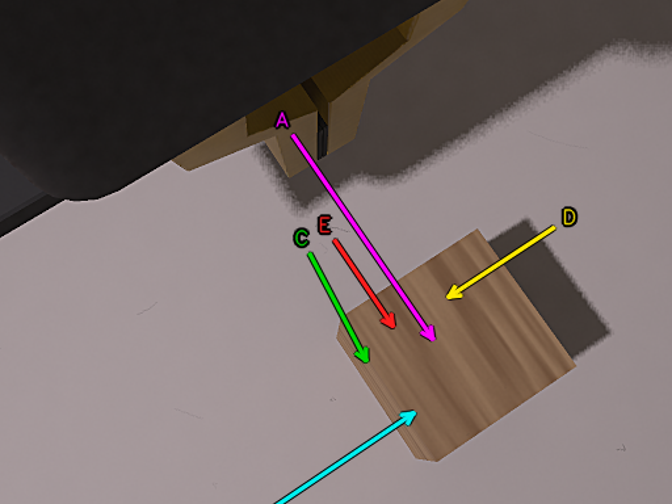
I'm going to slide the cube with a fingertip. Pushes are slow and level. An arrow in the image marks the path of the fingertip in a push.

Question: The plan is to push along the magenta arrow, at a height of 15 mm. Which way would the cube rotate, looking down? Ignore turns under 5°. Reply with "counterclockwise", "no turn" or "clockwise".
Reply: no turn
